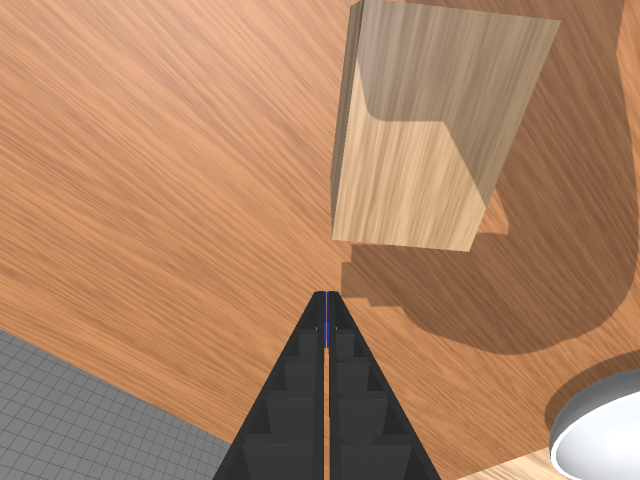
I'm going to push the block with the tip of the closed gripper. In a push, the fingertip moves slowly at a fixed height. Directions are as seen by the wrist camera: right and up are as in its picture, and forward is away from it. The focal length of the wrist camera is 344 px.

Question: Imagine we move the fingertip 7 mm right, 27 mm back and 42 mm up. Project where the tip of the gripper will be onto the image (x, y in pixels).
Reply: (351, 183)

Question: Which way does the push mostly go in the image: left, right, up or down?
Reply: up

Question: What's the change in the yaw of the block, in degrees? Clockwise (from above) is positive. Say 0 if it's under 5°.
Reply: 14

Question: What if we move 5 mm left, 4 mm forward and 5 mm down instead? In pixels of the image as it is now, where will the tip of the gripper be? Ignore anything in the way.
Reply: (312, 314)

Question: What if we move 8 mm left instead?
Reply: (306, 303)
